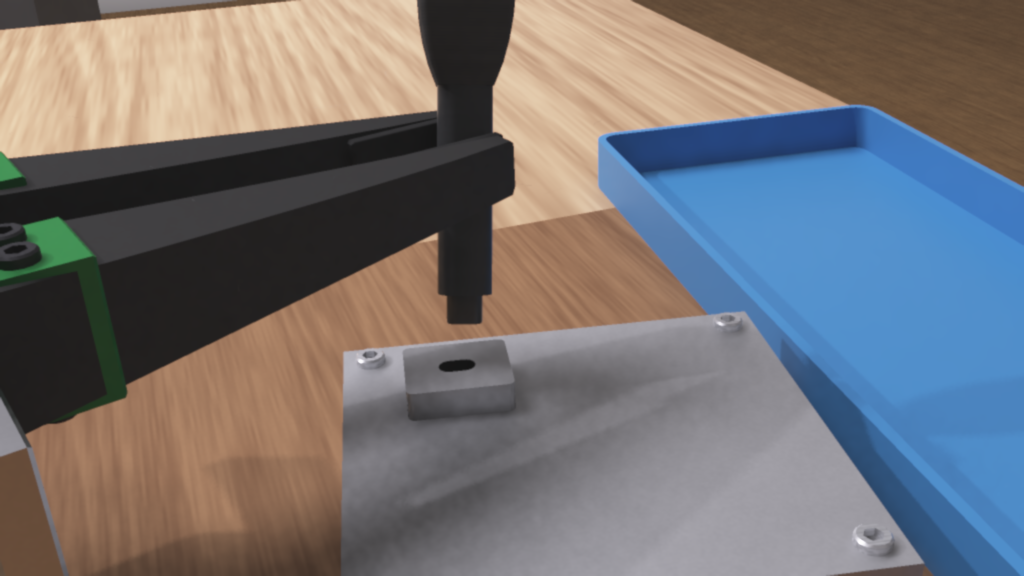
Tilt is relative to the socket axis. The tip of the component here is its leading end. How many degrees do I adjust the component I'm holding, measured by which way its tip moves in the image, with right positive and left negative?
4°
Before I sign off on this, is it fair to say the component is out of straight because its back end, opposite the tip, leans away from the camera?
Yes
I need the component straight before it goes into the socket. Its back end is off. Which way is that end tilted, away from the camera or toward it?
Away from the camera.
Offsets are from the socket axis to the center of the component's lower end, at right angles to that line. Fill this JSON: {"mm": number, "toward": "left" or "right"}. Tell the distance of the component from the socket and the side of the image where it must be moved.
{"mm": 2, "toward": "left"}
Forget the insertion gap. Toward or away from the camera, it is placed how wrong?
Too far away from the camera
